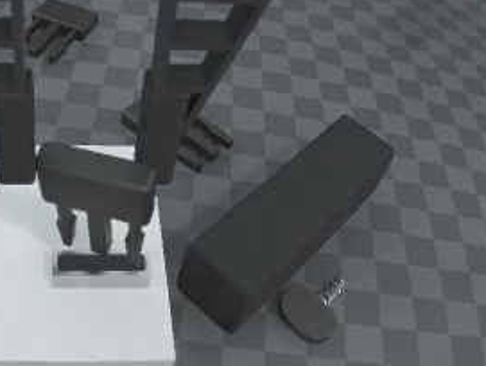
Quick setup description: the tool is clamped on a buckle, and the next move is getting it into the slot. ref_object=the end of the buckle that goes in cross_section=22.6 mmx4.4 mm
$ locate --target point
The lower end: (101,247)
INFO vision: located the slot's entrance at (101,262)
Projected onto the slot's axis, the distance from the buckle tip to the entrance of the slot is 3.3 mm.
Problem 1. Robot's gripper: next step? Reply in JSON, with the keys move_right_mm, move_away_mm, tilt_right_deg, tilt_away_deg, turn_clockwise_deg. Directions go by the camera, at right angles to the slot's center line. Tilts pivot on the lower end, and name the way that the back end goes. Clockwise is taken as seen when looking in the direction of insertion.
{"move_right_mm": 0.5, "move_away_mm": -2.5, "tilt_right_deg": 6, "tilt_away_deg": 6, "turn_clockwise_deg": -21}
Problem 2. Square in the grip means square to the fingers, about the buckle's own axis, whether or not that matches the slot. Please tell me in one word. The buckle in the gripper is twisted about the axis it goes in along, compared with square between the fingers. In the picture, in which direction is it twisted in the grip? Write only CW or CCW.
CW
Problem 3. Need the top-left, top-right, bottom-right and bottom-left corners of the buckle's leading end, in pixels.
(68,230), (141,250), (136,264), (62,244)
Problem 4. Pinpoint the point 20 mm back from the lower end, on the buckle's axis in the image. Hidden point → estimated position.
(98,206)
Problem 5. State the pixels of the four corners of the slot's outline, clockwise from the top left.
(57,253), (145,253), (146,271), (57,271)
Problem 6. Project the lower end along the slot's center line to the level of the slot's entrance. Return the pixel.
(101,254)
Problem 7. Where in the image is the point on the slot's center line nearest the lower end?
(102,255)
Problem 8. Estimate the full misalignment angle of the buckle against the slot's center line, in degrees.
8.6
